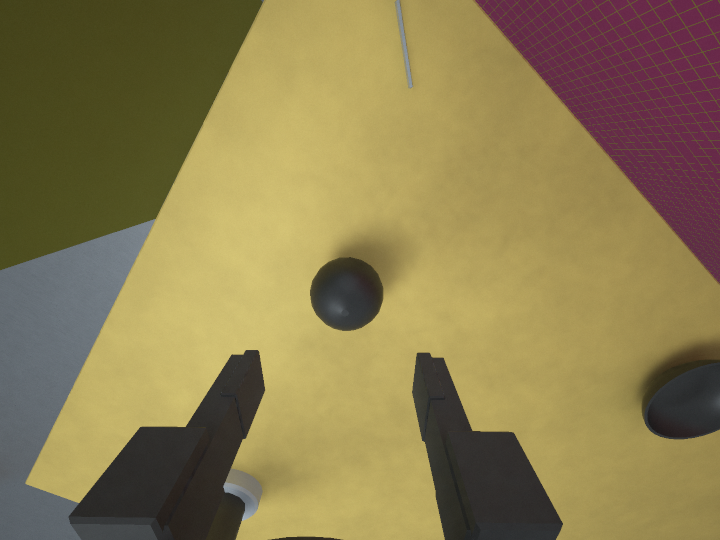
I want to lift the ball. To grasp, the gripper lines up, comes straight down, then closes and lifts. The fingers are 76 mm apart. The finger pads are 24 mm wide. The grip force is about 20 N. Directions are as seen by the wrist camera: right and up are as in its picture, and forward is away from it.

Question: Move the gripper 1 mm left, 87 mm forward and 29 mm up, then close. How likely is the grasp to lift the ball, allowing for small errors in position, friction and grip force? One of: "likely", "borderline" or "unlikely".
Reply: borderline
